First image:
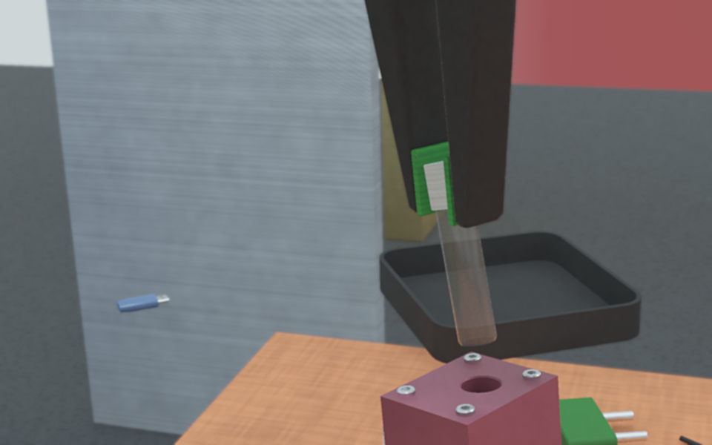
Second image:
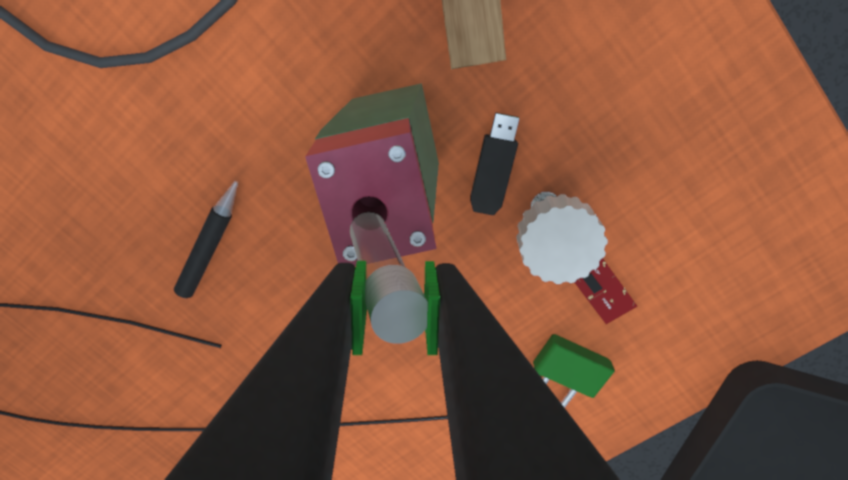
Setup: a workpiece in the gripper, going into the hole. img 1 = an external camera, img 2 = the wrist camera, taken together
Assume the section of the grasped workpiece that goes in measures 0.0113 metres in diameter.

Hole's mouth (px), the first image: [480, 384]
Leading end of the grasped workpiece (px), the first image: [478, 341]
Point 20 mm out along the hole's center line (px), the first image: [476, 320]
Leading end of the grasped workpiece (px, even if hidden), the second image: [367, 228]
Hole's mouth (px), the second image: [369, 213]
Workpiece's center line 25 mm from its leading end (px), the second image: [380, 262]
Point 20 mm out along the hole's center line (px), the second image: [366, 236]
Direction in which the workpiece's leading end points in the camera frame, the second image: [-0.22, -0.38, 0.90]
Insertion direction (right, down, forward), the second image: [-0.03, -0.38, 0.92]
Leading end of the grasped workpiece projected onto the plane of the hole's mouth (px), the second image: [369, 214]
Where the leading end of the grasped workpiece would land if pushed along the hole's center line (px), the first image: [481, 383]
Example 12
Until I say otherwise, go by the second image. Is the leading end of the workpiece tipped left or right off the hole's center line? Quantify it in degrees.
11° left
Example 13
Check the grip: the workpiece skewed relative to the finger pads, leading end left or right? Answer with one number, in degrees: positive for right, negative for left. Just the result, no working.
-11
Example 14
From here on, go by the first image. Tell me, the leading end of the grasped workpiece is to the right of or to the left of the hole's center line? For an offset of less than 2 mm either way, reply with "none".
none
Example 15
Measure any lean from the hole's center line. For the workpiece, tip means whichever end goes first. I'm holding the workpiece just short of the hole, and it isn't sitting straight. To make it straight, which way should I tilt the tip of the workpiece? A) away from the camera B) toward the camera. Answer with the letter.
A
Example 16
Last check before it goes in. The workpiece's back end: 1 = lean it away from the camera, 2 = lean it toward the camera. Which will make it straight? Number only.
2
